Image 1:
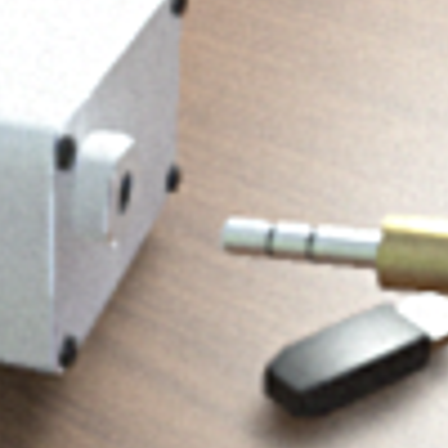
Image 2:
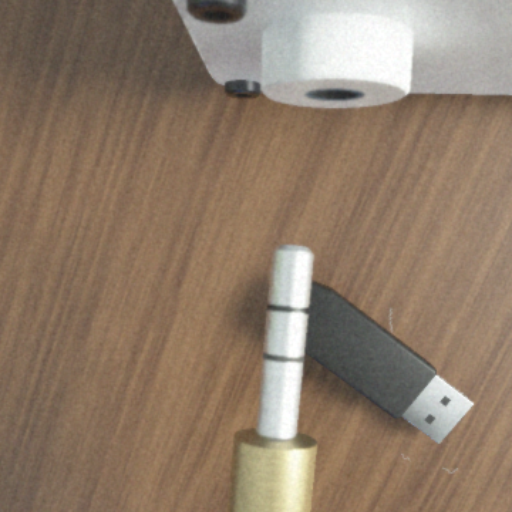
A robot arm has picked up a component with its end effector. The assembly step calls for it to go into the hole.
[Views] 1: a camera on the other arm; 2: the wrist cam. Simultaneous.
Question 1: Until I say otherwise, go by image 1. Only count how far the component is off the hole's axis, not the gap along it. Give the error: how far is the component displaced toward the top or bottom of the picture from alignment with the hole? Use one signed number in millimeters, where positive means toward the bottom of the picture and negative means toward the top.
+5 mm
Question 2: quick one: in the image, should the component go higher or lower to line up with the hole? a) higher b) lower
a
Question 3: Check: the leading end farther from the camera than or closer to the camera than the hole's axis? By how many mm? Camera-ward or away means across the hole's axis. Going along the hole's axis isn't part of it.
closer, 3 mm
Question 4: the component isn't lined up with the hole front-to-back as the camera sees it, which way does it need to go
back, away from the camera
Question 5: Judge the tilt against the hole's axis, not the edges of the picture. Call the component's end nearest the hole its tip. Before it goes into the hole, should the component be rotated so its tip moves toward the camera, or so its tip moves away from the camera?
It should be rotated so its tip moves toward the camera.
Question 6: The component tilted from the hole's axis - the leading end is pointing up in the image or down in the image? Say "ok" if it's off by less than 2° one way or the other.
down
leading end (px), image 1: (225, 236)
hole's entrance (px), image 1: (124, 192)
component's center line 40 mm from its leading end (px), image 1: (442, 259)
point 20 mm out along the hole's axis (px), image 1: (226, 210)
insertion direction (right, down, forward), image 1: [-0.95, -0.18, 0.27]
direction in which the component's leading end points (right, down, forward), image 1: [-0.91, -0.11, 0.40]
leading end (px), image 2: (293, 246)
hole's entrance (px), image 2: (334, 94)
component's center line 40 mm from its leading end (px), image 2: (269, 499)
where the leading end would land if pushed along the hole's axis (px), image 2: (296, 97)
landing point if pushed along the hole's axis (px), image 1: (115, 216)
